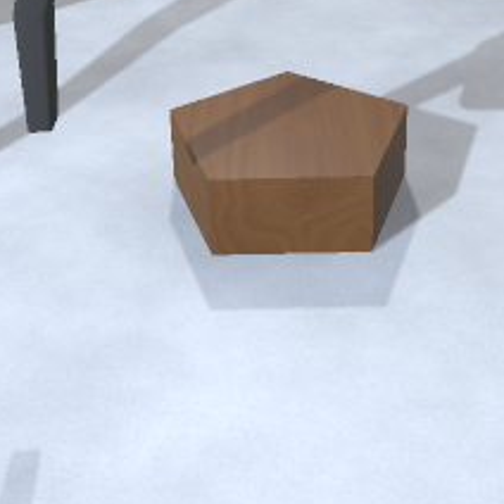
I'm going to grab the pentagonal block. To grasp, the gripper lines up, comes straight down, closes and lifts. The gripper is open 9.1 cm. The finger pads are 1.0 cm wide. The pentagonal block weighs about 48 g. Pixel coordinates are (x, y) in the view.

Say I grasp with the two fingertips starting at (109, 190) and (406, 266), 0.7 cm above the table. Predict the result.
It slips out as the fingers close.
